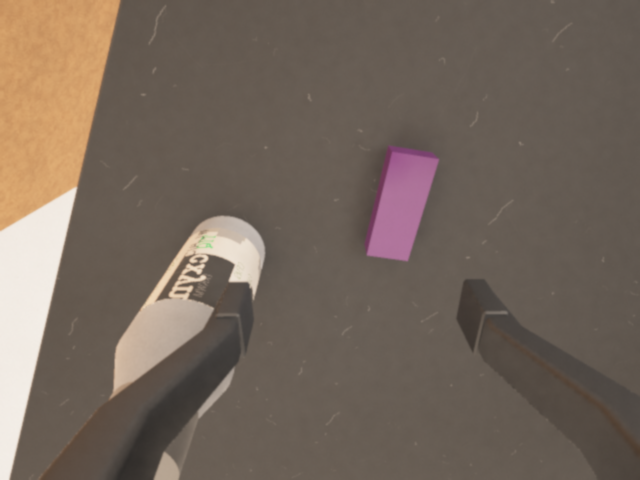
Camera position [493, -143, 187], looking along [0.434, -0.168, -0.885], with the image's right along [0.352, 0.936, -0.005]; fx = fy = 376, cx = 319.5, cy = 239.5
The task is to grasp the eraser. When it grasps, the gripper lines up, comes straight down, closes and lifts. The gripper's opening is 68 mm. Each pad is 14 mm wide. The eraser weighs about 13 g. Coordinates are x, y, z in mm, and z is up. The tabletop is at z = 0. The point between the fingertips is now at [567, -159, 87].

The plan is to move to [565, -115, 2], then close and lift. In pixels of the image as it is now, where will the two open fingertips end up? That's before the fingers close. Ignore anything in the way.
[355, 171] and [490, 169]

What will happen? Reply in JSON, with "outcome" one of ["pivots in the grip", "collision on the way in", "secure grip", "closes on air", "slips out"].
{"outcome": "secure grip"}
